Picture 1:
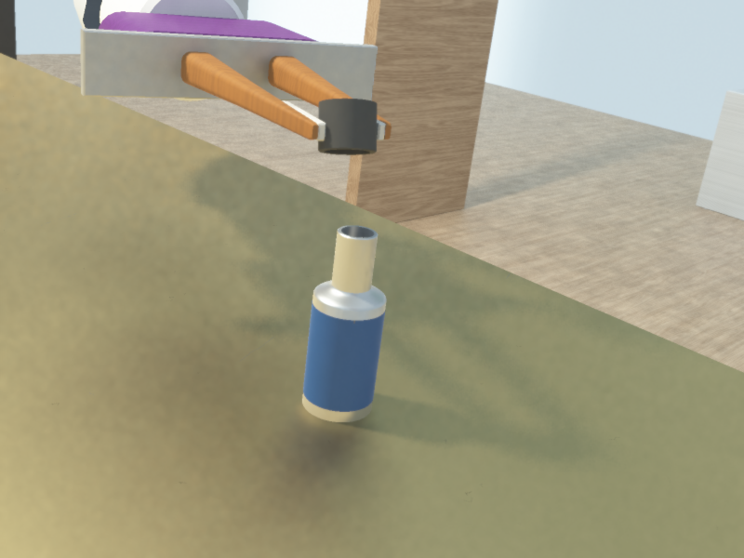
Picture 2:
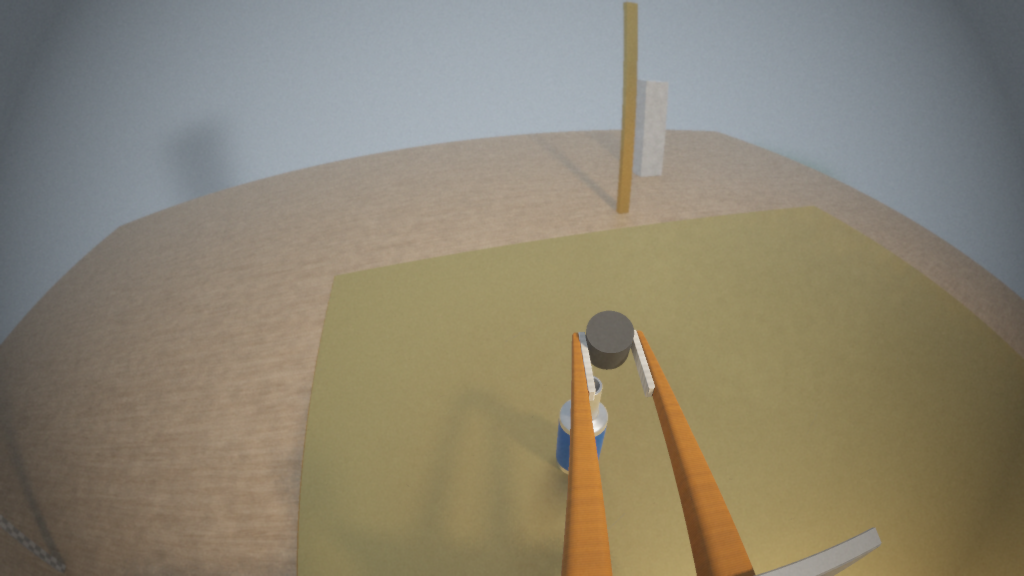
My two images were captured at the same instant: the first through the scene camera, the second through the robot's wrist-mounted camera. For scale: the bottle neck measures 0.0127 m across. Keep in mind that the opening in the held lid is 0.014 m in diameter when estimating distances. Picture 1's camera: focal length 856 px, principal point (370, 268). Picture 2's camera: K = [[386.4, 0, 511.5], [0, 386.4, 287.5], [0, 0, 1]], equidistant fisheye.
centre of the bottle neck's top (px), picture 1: (357, 231)
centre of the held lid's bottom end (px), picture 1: (347, 152)
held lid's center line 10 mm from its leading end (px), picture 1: (347, 118)
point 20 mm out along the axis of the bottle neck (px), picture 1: (365, 169)
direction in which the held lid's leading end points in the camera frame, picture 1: [-0.01, 1.00, 0.02]
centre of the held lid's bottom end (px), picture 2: (606, 349)
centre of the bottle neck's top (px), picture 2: (588, 385)
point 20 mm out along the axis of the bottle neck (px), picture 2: (592, 351)
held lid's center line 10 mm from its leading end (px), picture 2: (609, 337)
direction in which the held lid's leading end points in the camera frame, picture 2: [0.12, 0.59, 0.80]
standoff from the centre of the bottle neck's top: 24.5 mm
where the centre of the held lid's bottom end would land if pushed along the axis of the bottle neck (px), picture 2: (599, 391)
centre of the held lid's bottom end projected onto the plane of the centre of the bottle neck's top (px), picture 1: (338, 228)

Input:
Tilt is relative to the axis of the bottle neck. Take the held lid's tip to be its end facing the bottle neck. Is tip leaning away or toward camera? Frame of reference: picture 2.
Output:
away

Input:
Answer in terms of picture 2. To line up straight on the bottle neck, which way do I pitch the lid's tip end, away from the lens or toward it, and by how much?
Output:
Toward the lens, 21°

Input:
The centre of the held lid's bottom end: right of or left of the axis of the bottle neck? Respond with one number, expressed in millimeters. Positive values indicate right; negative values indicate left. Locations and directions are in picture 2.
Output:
5.5

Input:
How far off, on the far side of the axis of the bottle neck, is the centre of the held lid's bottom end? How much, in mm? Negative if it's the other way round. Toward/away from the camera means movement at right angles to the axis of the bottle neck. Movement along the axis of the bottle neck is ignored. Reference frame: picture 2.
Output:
-2.7

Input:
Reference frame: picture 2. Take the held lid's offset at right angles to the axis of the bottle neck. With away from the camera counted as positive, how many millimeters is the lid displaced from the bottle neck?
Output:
-2.7 mm

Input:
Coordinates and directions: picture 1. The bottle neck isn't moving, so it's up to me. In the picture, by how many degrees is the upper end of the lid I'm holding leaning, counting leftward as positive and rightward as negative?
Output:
6°
